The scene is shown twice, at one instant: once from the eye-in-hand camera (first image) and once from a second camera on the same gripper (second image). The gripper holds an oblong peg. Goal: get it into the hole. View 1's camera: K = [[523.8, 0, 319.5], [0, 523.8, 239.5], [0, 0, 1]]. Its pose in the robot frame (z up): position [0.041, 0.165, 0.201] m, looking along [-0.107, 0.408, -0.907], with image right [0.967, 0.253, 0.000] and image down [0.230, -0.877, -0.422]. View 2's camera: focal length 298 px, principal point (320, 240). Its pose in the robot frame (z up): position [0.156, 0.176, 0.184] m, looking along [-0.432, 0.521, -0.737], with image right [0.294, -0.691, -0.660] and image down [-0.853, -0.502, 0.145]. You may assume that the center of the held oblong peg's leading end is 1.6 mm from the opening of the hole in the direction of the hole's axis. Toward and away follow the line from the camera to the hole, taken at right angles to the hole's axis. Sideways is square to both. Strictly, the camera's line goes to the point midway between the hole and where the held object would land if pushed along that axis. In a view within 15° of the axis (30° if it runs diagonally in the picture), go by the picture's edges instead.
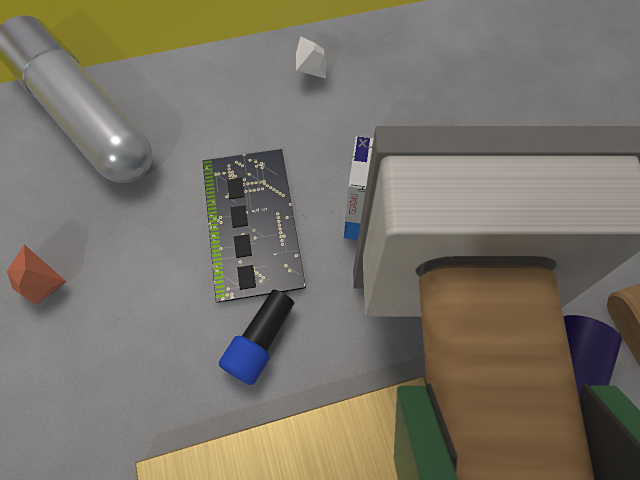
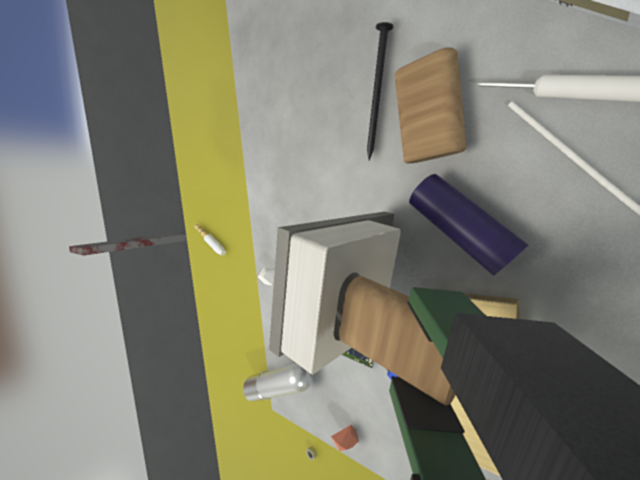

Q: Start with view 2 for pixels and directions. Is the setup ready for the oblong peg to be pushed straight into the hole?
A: Yes. It's lined up and straight, so push it straight in.
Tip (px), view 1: (485, 275)
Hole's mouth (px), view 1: (485, 269)
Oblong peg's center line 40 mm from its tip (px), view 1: (506, 438)
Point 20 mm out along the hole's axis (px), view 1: (495, 344)
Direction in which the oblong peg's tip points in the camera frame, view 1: [0.01, -0.91, 0.42]
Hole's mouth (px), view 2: (347, 307)
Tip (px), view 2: (350, 308)
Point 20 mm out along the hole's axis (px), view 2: (383, 325)
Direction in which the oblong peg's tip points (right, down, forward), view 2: [-0.74, -0.28, 0.61]
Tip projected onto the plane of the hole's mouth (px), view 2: (347, 306)
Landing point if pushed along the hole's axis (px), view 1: (484, 269)
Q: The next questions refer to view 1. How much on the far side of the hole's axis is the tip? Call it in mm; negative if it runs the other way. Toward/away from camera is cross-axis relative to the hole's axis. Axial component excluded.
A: 0.3
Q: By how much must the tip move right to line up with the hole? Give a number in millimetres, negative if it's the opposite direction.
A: 0.1
